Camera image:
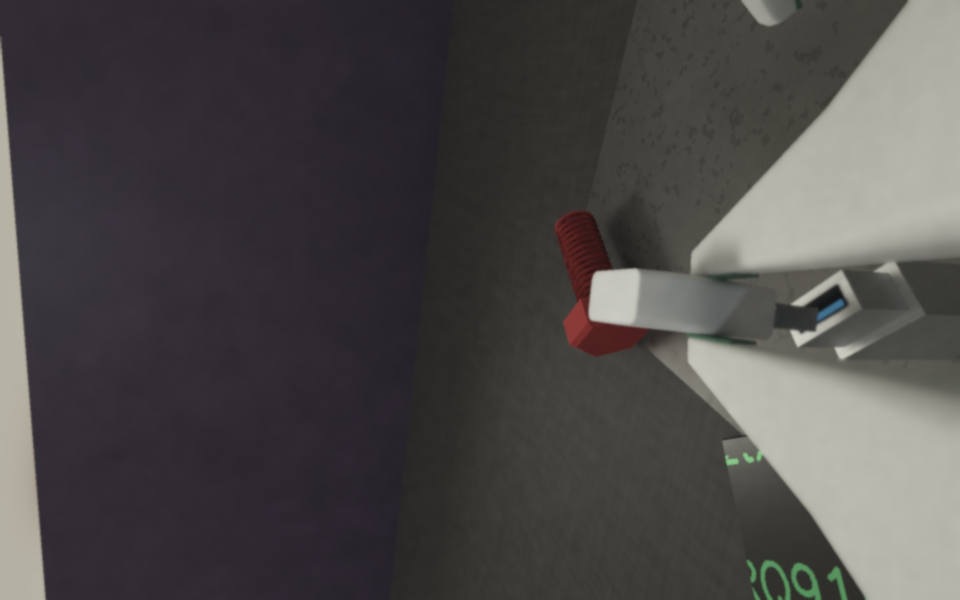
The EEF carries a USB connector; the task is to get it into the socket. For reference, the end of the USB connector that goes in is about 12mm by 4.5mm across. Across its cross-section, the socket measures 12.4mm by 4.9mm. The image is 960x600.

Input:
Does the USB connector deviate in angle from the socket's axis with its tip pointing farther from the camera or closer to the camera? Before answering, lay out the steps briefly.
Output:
If it were straight, the USB connector would be seen about 43° from end-on
It's seen about 46° from end-on
Its rear end leans 46 - 43 = 3° farther from the camera, so its tip points closer to the camera
=> Closer
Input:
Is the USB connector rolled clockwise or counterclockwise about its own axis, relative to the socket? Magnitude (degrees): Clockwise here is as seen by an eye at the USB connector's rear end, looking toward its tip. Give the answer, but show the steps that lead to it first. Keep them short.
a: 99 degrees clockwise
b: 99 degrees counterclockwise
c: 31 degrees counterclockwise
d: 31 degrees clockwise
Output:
Across its tip, its midline runs from (791, 330) to (794, 307)
Matched to the socket, that would run from (796, 329) to (789, 309)
So it's rolled about 31° clockwise
=> d
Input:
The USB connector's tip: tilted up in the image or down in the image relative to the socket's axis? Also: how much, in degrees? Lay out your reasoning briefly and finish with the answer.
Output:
Tip at (792, 319)
30 mm back along its center line: (660, 302)
If it were straight, that would be at (664, 315)
The difference has a component of 12.9 px up in the image
At about 5.55 px/mm, that's 12.9 / 5.55 = 2.3 mm
Its rear end leans asin(2.3 / 30) = 4° that way, so its tip points down in the image
=> 4 degrees down
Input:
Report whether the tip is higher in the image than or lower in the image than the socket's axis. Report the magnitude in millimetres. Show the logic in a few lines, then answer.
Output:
Tip at (792, 319), socket at (818, 309)
Gap along the axis ≈ 6.9 mm
Pushed straight in, it lands at (819, 319)
Its miss has a component of 10.0 px down in the image
Scale that way ≈ 5.0 px/mm
Offset = 10.0 / 5.0 = 2.0 mm
=> 2.0 mm lower
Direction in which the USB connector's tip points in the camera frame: [0.95, 0.11, 0.28]
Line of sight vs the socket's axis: 41 degrees
